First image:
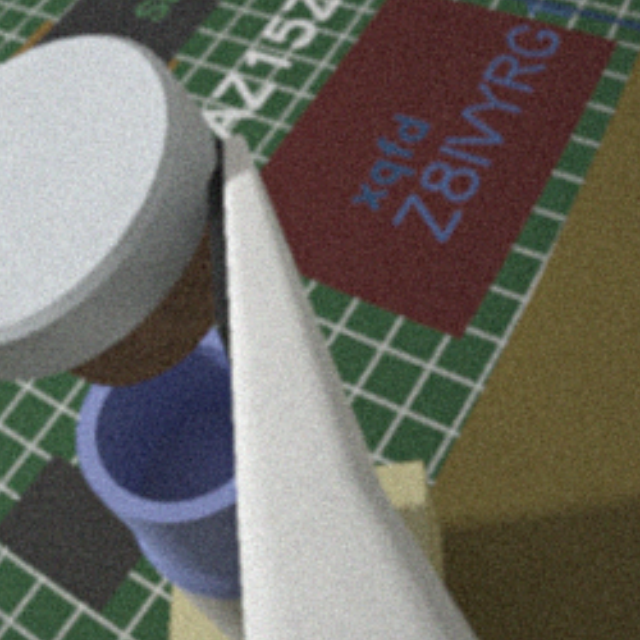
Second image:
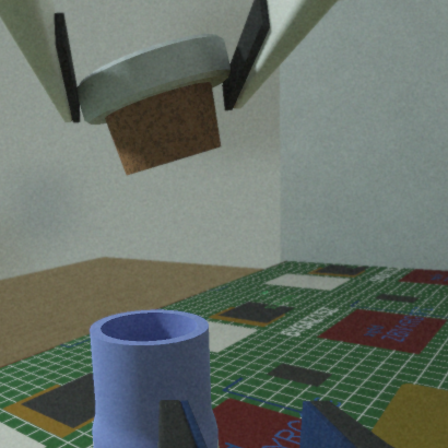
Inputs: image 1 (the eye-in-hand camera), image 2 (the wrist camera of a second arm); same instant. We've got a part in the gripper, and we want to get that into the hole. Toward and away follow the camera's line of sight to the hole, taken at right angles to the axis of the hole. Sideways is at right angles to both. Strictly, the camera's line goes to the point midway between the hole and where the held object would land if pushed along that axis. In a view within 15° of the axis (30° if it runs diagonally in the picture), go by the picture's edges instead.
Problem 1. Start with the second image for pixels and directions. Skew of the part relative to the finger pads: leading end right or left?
Right
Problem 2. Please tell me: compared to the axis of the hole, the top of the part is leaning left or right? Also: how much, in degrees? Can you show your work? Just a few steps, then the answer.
Leading end at (172, 161)
20 mm back along its center line: (151, 81)
If it were straight, that would be at (169, 78)
The difference has a component of 17.7 px left
At about 4.11 px/mm, that's 17.7 / 4.11 = 4.3 mm
Its top leans asin(4.3 / 20) = 12° that way, so its leading end points right
Final answer: Left, 12 deg
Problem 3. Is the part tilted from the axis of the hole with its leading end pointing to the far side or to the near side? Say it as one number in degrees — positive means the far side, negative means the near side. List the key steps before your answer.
If it were straight, the part would be seen about 92° from end-on
It's seen about 90° from end-on
Its top leans 92 - 90 = 2° to the near side, so its leading end points to the far side
Final answer: 2
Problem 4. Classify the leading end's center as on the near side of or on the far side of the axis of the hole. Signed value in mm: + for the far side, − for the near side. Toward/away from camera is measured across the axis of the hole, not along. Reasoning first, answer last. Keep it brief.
The second image: leading end at (172, 161), hole at (148, 325)
The first image: leading end at (138, 289), hole at (179, 421)
Let g be the gap along the axis, d the offset away from the second image's camera, and s the offset to the right in the second image
s ≈ 8.7 mm
In the second image it looks 41.0 mm out along the axis: 0.96 g + 0.29 d - 0.01 s = 41.0
In the first image it looks 15.1 mm out along the axis: 0.53 g + 0.75 d - 0.4 s = 15.1
Solving: g = 44.9 mm, d = -7.0 mm
Final answer: -7.0
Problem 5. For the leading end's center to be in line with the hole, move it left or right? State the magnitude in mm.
Left, 8.7 mm
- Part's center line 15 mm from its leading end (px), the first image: (64, 222)
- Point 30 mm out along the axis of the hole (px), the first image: (111, 320)
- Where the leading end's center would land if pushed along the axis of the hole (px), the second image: (180, 331)
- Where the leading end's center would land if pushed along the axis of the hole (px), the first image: (236, 451)
